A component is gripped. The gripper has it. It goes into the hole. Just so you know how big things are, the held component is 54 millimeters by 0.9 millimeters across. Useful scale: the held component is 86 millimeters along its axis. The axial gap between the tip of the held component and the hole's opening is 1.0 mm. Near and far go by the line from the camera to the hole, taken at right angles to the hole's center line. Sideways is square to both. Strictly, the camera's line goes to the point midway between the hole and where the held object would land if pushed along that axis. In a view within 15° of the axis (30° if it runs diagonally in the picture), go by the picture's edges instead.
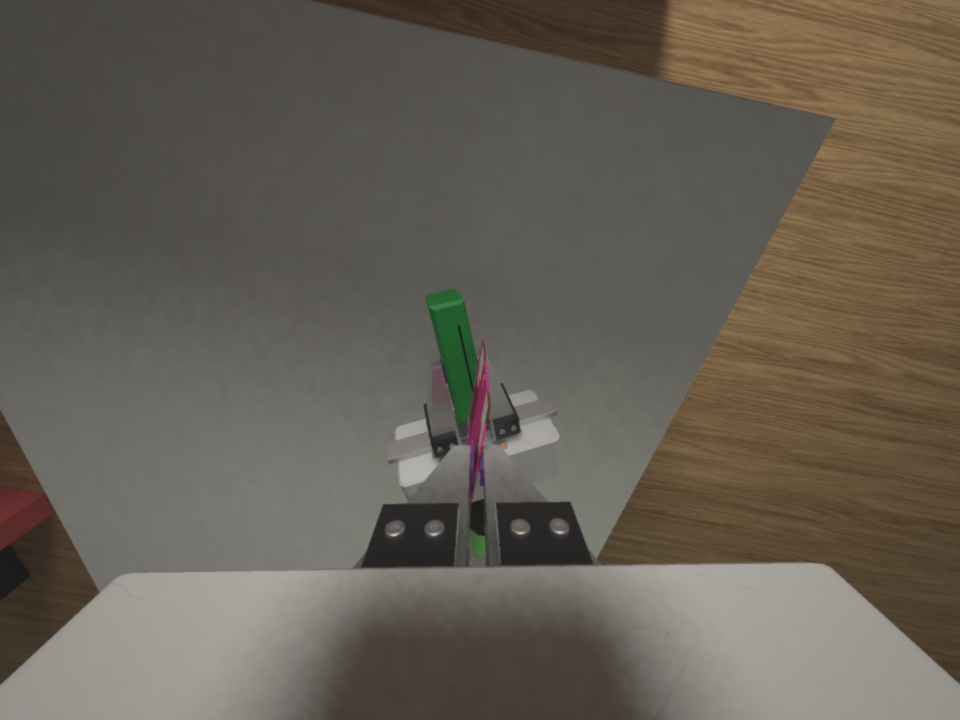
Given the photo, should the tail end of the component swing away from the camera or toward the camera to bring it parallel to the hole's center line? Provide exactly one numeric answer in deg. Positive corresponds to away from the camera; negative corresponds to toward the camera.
7
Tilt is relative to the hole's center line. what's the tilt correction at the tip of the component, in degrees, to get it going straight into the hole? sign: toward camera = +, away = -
+7°
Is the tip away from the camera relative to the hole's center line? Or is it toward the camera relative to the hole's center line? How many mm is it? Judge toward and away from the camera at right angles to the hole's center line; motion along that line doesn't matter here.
Away, 8.9 mm
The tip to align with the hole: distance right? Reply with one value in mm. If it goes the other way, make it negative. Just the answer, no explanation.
-0.5
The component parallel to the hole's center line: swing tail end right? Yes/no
Yes
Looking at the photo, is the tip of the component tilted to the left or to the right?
To the right.
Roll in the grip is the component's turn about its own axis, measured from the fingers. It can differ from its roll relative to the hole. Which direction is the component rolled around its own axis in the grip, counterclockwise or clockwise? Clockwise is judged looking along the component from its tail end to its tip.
Clockwise
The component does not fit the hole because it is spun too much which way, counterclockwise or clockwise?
clockwise
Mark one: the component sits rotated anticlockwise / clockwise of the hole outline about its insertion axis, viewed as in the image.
clockwise
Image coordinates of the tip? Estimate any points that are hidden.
(475, 382)
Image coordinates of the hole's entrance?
(468, 369)
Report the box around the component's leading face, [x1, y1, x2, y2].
[467, 340, 483, 420]
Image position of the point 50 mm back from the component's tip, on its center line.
(475, 424)
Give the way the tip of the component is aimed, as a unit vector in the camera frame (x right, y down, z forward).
[-0.01, -0.32, 0.95]
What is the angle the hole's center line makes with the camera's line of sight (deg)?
25°
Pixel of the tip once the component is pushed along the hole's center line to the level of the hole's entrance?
(475, 381)
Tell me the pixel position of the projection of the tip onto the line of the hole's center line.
(468, 370)
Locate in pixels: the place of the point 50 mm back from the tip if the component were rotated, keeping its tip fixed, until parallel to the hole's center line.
(497, 427)
